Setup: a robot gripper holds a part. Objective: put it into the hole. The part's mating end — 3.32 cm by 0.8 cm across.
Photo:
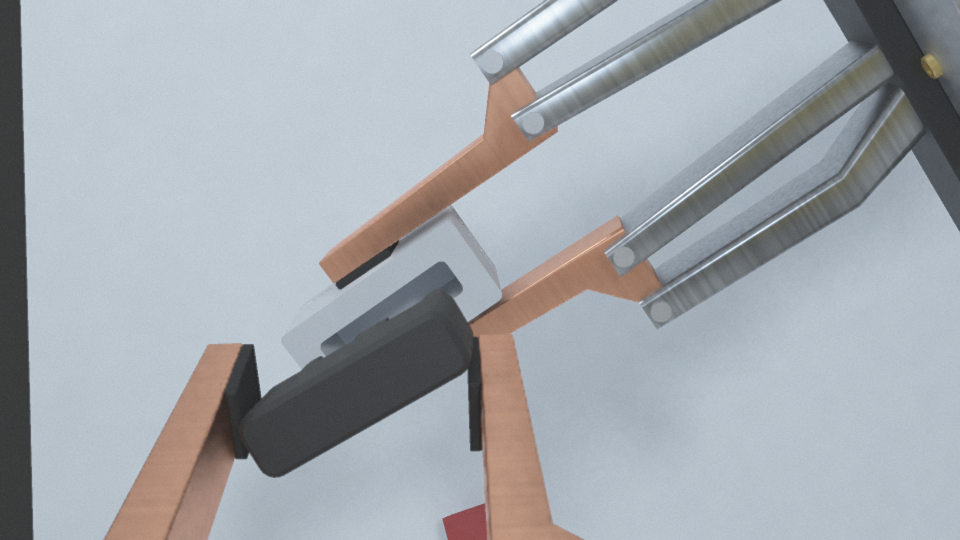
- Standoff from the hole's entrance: 26.1 mm
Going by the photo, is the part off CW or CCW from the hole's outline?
It's off 5° CW.
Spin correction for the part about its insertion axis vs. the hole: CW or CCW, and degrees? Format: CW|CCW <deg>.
CCW 5
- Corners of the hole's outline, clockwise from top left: [317, 345], [442, 258], [465, 290], [340, 376]
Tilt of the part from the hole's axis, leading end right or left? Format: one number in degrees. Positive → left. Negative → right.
-4
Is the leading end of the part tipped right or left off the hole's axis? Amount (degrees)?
4° right
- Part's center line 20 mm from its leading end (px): [369, 367]
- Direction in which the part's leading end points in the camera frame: [0.03, -0.14, 0.99]
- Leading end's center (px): [384, 342]
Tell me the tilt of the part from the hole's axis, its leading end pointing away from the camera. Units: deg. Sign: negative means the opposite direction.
3
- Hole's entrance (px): [391, 317]
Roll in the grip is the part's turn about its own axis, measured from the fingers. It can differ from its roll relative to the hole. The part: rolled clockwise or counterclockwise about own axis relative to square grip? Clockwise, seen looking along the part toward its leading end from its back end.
Counterclockwise
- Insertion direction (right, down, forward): [-0.03, -0.21, 0.98]
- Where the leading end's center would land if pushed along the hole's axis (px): [391, 308]
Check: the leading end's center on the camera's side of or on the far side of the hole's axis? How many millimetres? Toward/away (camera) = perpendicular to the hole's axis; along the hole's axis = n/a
2.1 mm to the camera's side
